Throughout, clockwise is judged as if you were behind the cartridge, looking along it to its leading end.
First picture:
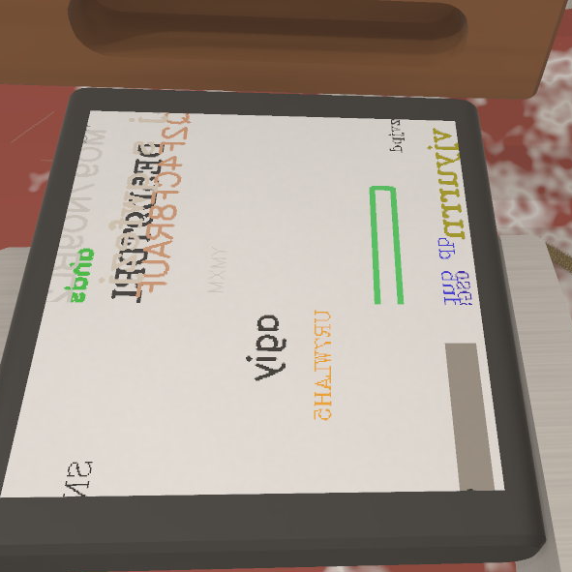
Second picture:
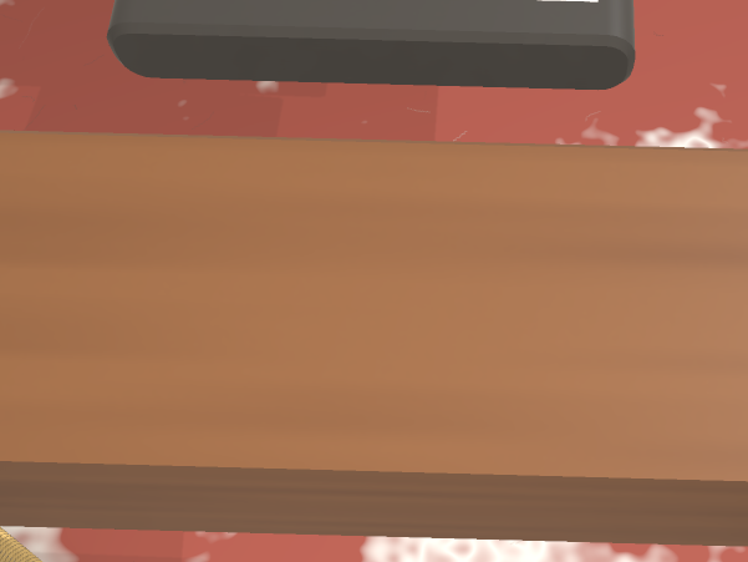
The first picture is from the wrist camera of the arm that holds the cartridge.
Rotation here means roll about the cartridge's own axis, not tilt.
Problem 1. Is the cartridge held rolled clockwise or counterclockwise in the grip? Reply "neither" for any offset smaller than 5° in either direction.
neither

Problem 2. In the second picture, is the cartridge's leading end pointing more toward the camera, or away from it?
toward
